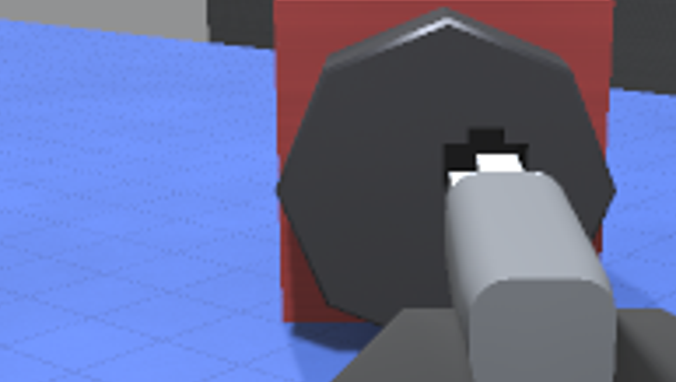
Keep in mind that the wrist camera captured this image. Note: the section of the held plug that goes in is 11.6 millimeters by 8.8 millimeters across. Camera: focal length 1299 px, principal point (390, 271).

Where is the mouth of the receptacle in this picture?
(485, 167)

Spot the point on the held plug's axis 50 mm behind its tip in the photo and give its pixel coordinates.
(536, 329)

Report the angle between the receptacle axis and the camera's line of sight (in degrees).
13°

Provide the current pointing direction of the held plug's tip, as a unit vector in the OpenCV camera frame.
[0.00, -0.30, 0.95]

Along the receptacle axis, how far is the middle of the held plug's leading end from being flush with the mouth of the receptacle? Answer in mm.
Hard to tell when looking along the axis: roughly 7 to 27 mm. A look from the side would help.

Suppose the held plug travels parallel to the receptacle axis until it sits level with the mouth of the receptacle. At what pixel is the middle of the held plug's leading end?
(485, 167)

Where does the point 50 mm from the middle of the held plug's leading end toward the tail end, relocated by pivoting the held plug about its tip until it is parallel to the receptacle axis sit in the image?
(536, 329)

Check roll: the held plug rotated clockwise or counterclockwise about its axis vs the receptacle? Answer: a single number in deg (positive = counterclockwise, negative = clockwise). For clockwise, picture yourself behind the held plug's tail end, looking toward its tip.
0
